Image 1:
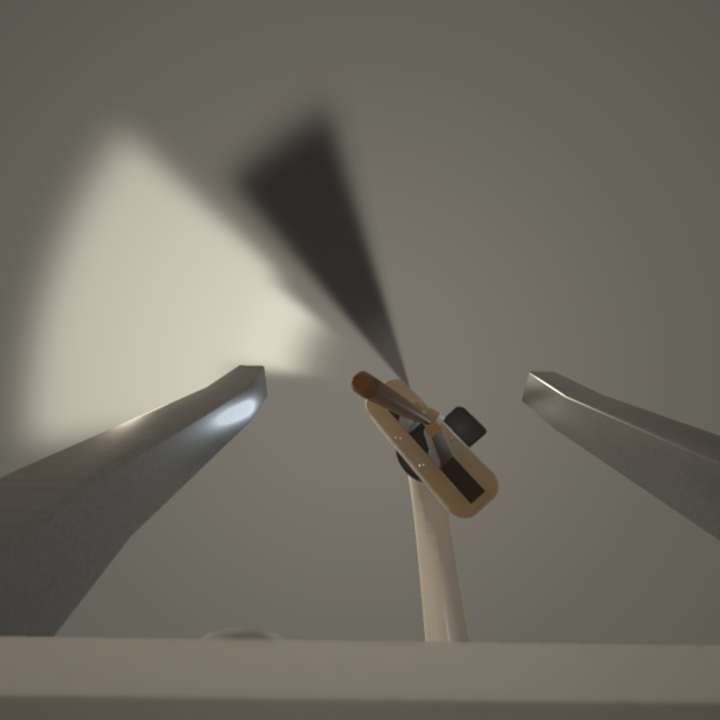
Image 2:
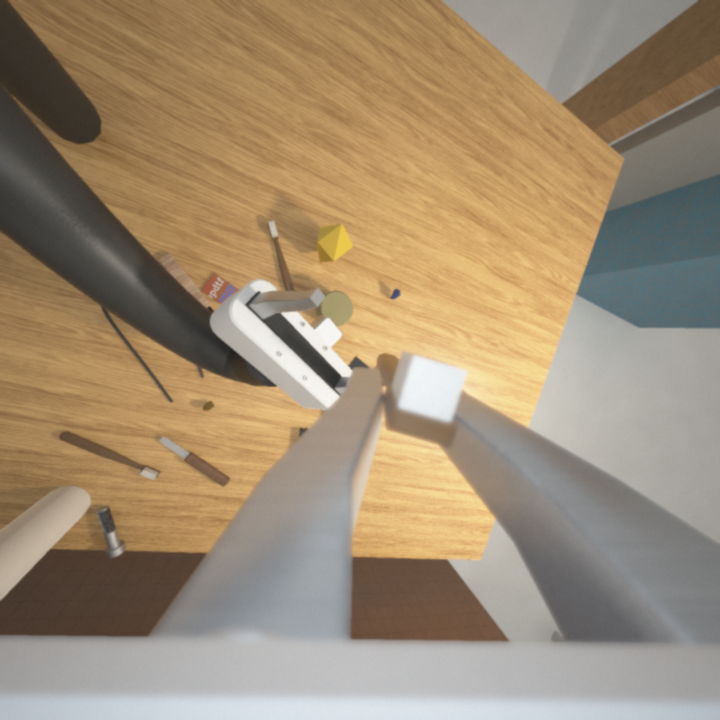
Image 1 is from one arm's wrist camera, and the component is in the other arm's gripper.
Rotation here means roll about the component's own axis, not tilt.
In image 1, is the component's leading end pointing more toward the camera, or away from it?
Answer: toward
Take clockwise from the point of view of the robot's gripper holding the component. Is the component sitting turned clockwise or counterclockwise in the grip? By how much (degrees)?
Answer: clockwise, 14 degrees
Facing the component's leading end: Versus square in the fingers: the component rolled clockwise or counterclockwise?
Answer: counterclockwise
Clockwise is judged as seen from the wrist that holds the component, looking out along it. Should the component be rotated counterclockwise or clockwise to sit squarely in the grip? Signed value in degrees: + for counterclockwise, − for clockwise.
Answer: 14
